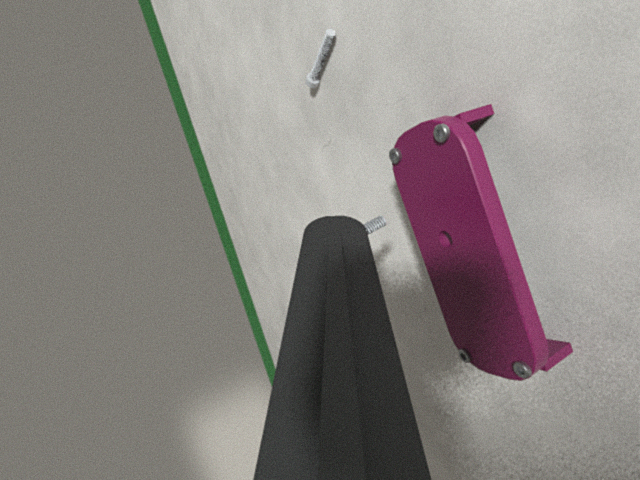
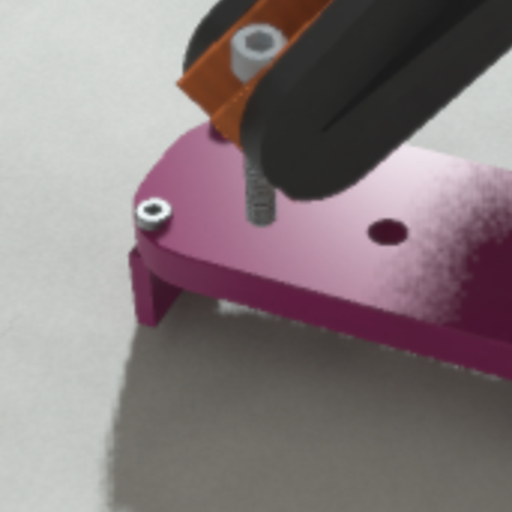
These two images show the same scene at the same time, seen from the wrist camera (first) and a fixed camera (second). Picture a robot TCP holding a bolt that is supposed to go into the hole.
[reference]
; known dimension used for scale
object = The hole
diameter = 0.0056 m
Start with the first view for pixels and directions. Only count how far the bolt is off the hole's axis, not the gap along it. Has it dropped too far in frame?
No
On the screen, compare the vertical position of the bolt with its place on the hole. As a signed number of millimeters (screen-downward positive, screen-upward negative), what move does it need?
+13.3 mm
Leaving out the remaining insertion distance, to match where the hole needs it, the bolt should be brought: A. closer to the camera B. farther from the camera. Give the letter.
A
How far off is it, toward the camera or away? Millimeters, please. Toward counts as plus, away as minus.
-12.0 mm
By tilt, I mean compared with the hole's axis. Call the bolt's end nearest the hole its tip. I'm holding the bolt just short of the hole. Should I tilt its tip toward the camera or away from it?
Away from the camera.
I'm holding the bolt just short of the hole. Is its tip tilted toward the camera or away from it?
Toward the camera.
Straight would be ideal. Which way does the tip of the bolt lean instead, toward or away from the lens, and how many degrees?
Toward the lens, 9°
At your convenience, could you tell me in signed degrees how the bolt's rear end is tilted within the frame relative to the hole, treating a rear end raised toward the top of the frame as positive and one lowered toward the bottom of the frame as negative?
-5°
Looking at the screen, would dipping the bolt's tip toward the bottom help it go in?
Yes
